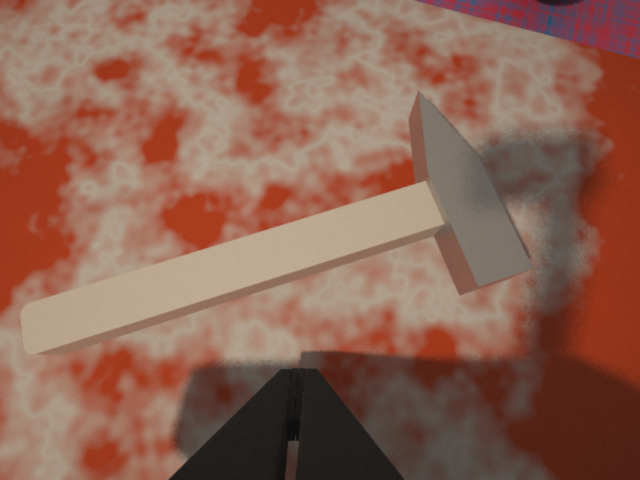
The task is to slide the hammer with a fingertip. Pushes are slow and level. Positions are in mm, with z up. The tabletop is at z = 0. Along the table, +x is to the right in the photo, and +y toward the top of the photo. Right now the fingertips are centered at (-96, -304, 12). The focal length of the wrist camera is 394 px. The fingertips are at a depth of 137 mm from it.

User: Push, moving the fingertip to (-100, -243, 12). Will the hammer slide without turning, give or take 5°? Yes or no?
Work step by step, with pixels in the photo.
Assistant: The push goes from (299, 377) to (290, 211).
In the photo, it goes mostly up.
The center of mass is at (434, 212).
The push's line passes left of the center of mass.
Pushing up, left of the center of mass, turns it clockwise.
Answer: No

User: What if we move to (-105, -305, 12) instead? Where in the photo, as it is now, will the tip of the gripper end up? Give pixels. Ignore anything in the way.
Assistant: (272, 380)
